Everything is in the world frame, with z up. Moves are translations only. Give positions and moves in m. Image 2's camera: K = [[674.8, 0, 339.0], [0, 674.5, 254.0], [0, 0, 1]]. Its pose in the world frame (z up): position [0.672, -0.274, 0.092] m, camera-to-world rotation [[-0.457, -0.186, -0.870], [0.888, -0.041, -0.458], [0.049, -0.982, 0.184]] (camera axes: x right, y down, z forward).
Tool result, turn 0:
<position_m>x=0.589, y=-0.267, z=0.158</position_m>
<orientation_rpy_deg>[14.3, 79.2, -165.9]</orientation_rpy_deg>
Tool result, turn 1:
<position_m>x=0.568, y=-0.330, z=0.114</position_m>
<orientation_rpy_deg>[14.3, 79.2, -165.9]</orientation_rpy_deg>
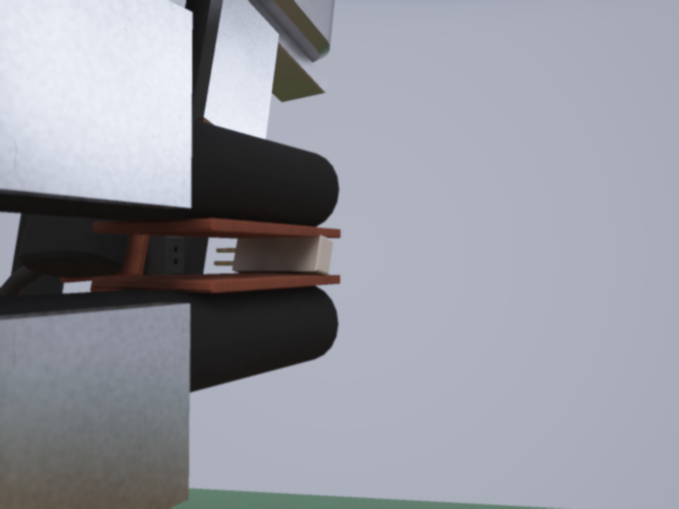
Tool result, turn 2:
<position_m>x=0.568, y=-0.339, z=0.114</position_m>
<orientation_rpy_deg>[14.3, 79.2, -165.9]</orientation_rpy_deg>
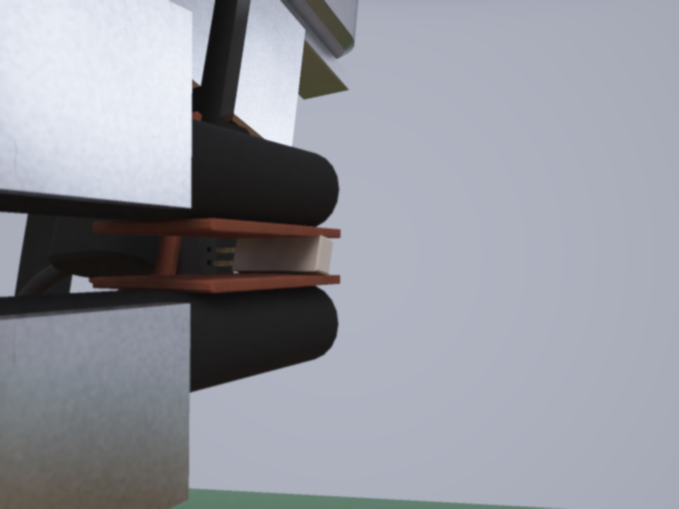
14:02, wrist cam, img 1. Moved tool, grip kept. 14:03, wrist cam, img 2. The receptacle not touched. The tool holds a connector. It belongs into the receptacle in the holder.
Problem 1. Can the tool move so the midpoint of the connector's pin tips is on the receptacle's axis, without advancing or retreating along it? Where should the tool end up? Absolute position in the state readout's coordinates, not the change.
x=0.566, y=-0.339, z=0.114

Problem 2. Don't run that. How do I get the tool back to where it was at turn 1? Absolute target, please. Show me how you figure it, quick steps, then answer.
Now at x=0.568, y=-0.339, z=0.114
Move by x=0.000, y=0.009, z=0.000
x: 0.568 + 0.000 = 0.568
y: -0.339 + 0.009 = -0.330
z: 0.114 + 0.000 = 0.114
Final answer: x=0.568, y=-0.330, z=0.114
